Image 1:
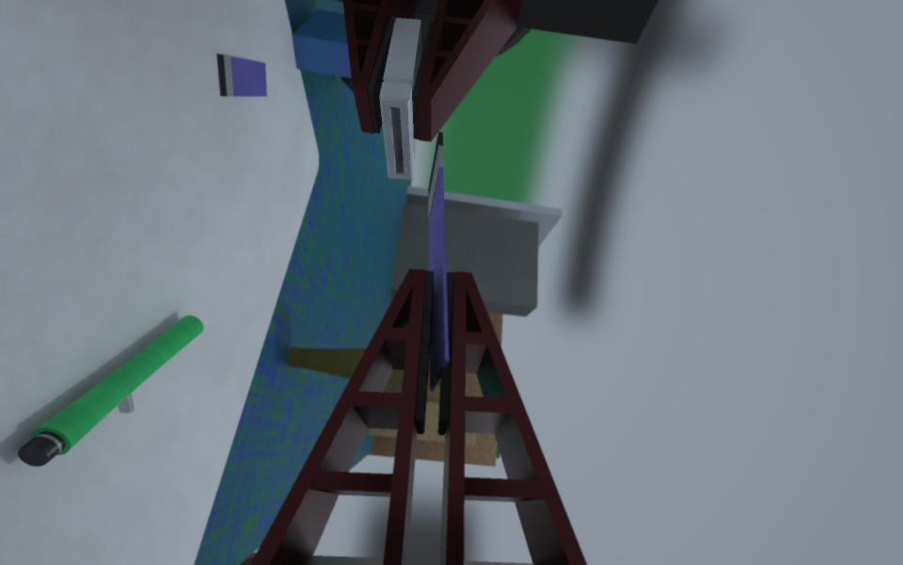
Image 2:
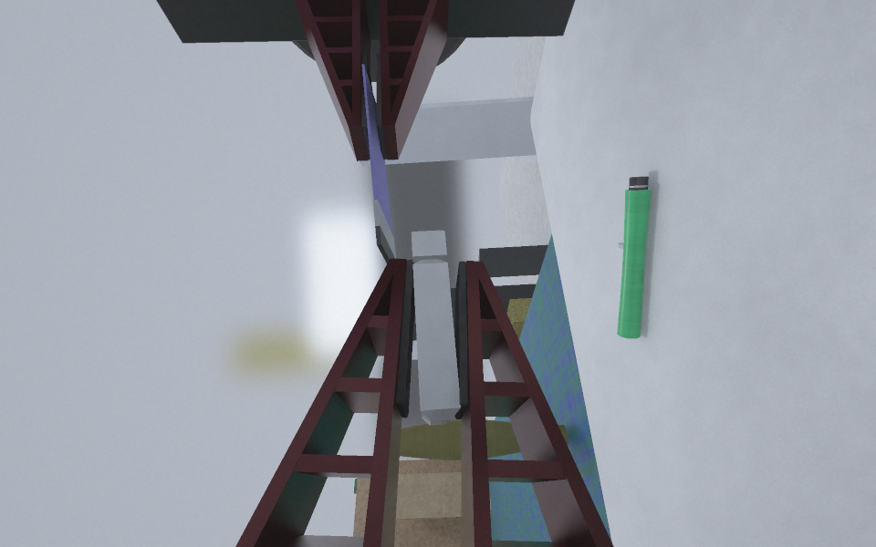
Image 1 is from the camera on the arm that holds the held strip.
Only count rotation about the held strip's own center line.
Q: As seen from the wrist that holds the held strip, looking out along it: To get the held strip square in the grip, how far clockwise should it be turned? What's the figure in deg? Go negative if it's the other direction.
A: -7
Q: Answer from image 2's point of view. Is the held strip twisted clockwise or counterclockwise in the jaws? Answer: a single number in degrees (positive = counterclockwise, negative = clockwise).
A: 7
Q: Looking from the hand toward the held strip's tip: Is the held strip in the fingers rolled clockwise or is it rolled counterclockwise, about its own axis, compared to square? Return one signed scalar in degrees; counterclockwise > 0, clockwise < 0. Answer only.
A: -7
